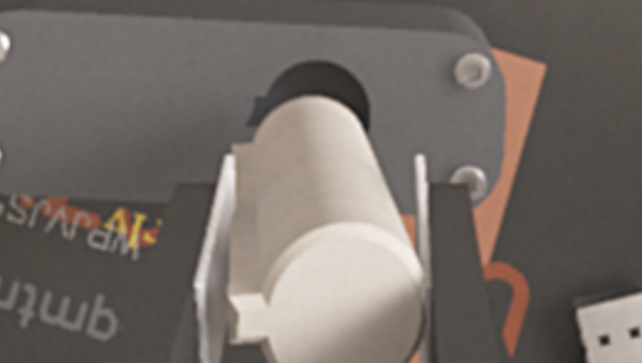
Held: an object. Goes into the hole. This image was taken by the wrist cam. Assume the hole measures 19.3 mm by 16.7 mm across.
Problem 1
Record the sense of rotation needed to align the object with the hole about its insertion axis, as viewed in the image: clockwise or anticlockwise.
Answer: clockwise
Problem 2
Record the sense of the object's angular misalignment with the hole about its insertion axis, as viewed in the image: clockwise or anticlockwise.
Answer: anticlockwise
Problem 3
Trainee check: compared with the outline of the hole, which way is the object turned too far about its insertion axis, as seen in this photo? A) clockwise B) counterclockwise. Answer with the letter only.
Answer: B
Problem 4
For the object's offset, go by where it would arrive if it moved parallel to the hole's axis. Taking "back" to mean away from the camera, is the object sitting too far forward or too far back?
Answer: too far back
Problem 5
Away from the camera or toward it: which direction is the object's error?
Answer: Away from the camera.
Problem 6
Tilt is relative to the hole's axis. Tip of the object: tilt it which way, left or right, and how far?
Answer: 8.5° to the right
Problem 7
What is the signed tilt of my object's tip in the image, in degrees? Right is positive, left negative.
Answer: -8.5°
